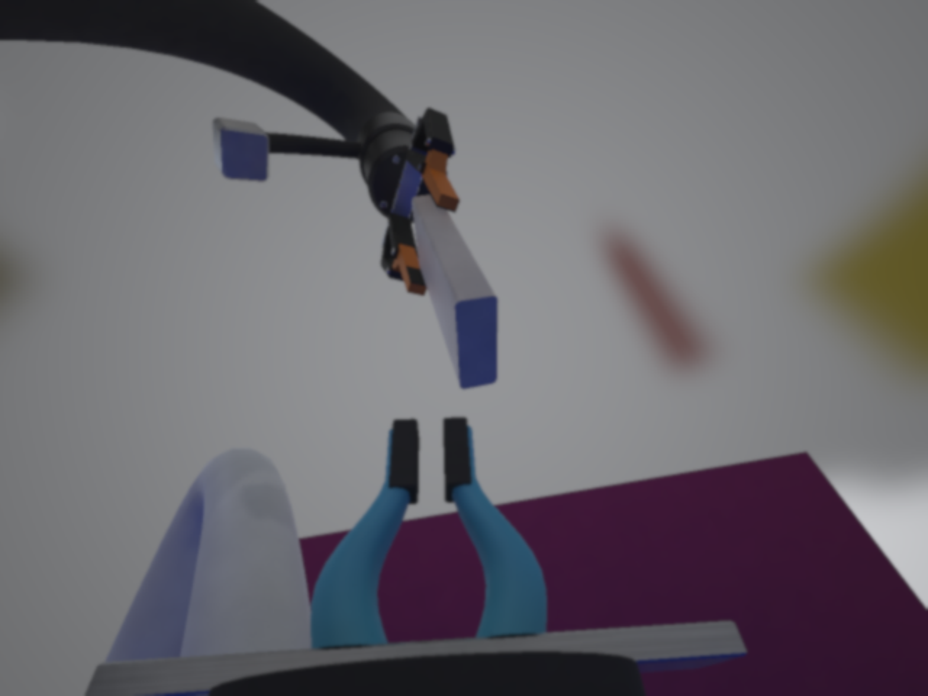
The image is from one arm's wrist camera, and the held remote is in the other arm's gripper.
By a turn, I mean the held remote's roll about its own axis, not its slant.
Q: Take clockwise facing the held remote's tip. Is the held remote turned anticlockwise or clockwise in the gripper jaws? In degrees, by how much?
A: 24° anticlockwise

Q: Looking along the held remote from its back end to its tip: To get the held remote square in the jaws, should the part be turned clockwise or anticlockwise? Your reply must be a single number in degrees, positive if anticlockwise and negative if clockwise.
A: 24

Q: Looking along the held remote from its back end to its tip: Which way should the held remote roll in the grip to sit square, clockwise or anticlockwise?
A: anticlockwise
